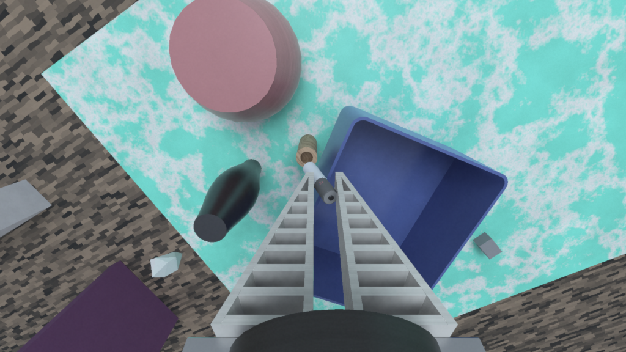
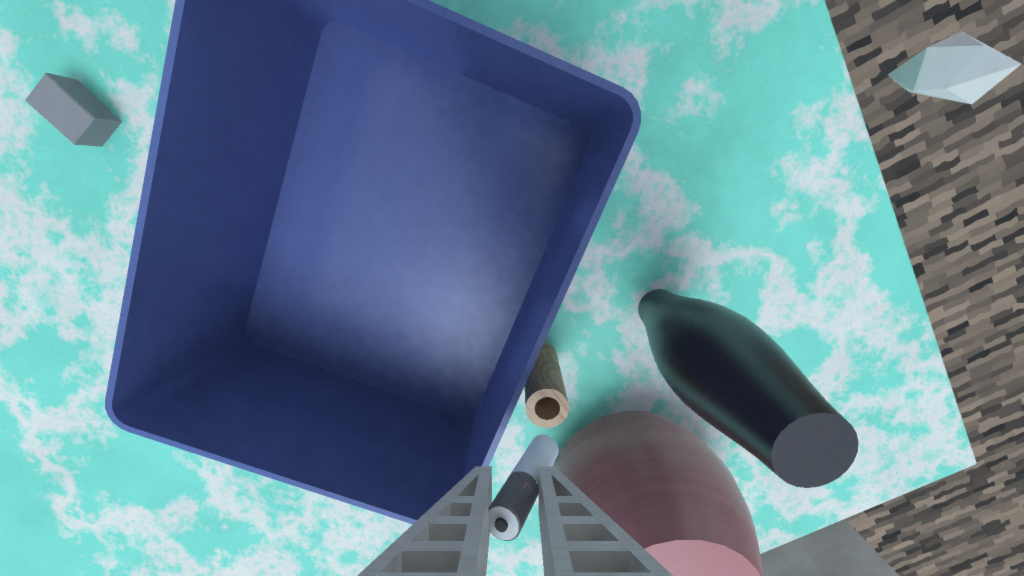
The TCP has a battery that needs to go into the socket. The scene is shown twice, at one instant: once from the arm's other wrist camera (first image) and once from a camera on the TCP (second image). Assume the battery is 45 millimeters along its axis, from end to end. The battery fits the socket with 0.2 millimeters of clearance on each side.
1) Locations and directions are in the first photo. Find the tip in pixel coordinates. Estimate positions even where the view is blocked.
(309, 167)
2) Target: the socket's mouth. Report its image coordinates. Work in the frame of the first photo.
(306, 157)
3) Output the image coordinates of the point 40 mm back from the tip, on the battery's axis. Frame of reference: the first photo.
(328, 194)
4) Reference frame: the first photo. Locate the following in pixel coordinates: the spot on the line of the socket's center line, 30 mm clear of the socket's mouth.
(305, 168)
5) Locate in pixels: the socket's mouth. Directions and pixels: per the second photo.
(547, 408)
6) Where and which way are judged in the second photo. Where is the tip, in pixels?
(544, 447)
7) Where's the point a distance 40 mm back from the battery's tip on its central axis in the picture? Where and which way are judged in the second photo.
(507, 514)
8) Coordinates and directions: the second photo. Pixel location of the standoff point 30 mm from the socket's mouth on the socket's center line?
(553, 452)
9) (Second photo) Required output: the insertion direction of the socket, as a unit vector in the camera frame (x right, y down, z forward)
[0.00, -0.25, 0.97]
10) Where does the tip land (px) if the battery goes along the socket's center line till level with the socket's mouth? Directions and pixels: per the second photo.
(540, 408)
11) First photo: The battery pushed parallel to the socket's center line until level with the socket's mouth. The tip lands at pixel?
(309, 157)
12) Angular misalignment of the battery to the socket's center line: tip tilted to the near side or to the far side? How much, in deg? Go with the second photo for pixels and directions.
Far side, 10°
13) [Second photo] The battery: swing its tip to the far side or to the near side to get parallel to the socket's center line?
Near side
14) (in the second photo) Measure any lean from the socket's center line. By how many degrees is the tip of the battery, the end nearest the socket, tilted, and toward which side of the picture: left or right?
18° to the right
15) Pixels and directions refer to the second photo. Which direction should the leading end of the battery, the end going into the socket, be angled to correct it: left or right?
left
